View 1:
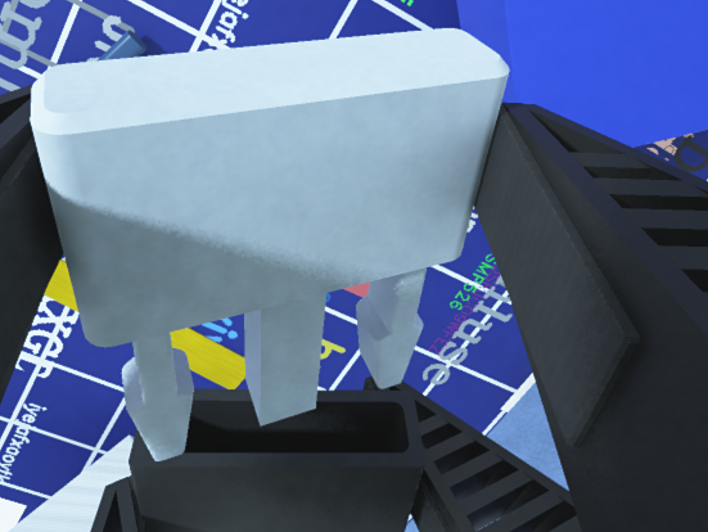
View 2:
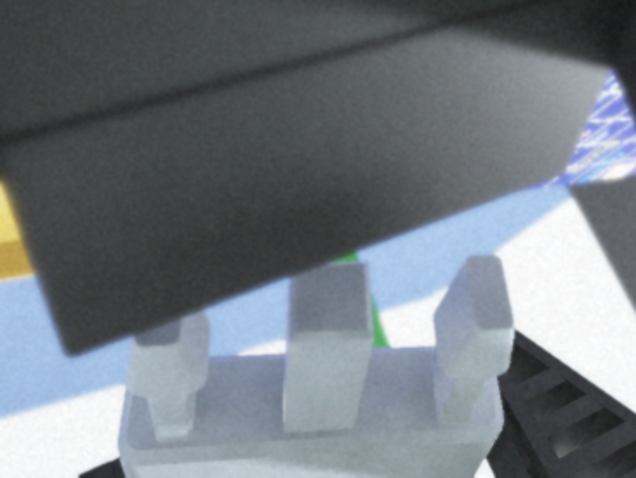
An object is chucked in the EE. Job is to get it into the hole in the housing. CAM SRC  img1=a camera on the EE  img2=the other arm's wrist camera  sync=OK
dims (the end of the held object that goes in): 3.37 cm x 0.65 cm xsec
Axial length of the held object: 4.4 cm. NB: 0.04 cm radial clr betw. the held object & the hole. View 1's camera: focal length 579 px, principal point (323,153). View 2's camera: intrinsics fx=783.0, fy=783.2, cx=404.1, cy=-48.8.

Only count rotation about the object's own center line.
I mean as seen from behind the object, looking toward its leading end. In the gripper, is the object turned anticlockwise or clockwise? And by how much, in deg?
Anticlockwise, 20°
